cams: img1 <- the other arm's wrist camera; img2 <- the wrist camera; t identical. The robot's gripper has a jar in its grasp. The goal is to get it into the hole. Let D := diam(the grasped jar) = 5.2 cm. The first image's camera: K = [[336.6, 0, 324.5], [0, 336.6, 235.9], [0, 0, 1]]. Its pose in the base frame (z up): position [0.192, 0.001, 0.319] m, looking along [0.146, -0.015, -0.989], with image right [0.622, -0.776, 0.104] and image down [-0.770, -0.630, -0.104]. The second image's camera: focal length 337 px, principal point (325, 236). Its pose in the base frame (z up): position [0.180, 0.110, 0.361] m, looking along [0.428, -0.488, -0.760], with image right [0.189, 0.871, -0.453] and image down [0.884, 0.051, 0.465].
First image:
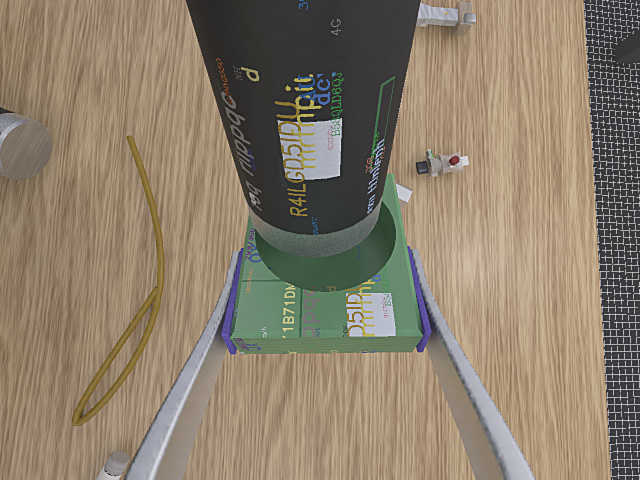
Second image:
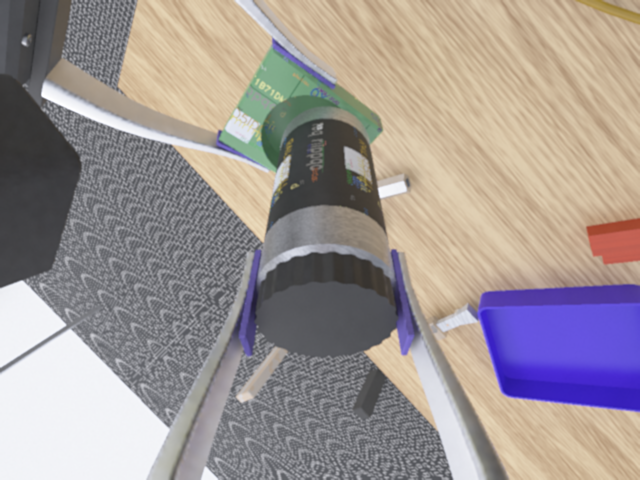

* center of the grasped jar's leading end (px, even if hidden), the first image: (315, 205)
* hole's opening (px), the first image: (325, 228)
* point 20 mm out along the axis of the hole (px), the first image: (325, 193)
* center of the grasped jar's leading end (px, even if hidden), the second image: (325, 147)
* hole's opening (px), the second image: (307, 142)
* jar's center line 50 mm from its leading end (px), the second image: (325, 201)
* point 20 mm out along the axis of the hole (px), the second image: (306, 160)
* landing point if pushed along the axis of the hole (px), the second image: (325, 146)
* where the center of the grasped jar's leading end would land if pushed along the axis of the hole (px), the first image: (315, 208)

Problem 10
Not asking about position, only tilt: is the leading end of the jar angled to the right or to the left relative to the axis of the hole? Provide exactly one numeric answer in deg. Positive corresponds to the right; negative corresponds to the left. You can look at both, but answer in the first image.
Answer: 0.0

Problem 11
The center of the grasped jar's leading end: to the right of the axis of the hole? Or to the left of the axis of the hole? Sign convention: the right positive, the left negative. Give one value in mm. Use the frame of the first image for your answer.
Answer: -3.8

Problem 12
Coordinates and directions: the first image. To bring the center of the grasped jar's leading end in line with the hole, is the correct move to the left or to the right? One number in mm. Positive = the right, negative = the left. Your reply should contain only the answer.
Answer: 3.8

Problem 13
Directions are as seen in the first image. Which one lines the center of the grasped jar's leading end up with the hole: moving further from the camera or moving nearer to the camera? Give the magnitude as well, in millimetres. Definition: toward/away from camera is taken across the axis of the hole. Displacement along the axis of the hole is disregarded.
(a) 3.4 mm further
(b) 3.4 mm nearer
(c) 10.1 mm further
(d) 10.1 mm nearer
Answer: d

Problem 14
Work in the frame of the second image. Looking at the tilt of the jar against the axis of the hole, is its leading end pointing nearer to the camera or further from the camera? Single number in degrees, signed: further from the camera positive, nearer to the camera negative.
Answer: 0.0

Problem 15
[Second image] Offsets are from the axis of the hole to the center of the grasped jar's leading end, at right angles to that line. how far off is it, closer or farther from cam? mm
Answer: farther, 2.3 mm

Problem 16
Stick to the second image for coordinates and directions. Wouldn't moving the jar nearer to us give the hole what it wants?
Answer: Yes
